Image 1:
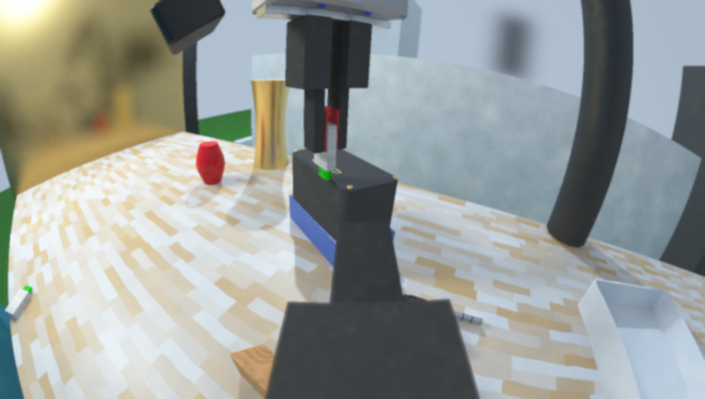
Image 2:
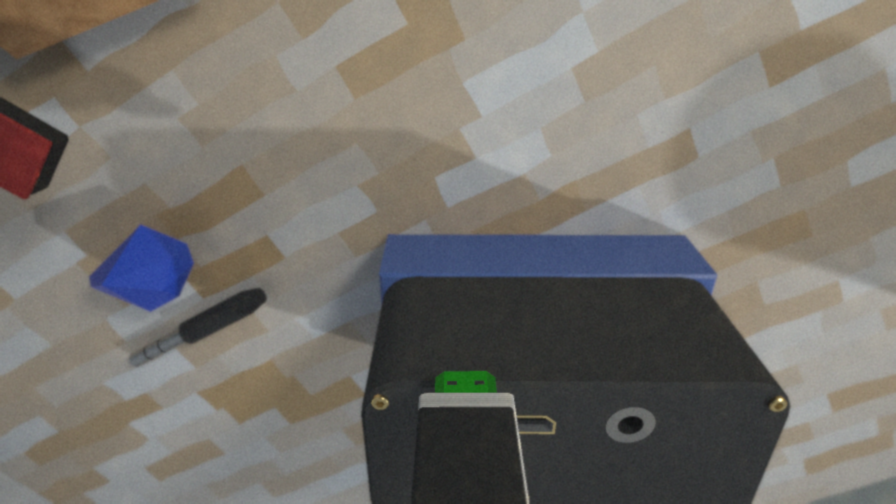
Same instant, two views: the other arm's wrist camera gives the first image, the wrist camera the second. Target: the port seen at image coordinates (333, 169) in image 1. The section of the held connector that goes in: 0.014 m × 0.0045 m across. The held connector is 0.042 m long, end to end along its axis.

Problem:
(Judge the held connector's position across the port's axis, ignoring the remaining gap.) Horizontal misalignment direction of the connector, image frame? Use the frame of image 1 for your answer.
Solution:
left
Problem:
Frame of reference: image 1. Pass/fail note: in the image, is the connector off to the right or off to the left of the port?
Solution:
Off to the left
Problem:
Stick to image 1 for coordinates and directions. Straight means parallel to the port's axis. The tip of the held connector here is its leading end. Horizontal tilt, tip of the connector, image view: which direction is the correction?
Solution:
Left
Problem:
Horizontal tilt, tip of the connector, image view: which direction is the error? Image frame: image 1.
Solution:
Right
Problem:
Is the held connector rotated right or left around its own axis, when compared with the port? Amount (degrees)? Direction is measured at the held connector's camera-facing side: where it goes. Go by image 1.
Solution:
Right, 0.7°
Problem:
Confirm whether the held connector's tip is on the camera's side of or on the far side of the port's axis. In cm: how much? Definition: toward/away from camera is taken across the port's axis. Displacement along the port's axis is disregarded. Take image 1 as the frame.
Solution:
Camera's side, 2.2 cm
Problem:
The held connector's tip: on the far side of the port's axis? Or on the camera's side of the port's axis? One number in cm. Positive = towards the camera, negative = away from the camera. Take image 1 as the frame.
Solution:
+2.2
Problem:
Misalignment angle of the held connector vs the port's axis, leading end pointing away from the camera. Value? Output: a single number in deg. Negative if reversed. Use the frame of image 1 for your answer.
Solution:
+1.1
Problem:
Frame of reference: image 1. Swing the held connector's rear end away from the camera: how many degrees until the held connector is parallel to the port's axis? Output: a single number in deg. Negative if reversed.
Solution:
+1.1
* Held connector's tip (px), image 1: (324, 176)
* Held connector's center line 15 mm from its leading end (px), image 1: (324, 158)
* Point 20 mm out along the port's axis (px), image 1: (335, 147)
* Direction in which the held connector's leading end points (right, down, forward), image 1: [-0.05, 0.89, 0.46]
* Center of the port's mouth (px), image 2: (524, 424)
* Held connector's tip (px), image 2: (465, 378)
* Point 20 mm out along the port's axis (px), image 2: (535, 493)
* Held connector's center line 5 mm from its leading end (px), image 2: (465, 392)
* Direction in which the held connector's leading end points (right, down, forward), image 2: [0.01, -0.45, 0.89]
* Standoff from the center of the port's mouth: 0.2 cm
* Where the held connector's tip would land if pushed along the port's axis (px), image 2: (465, 371)
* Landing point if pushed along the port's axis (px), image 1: (324, 179)
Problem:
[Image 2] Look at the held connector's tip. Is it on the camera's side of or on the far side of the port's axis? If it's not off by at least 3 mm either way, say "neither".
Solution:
Camera's side
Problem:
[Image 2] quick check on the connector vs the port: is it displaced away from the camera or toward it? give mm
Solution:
toward the camera, 19 mm
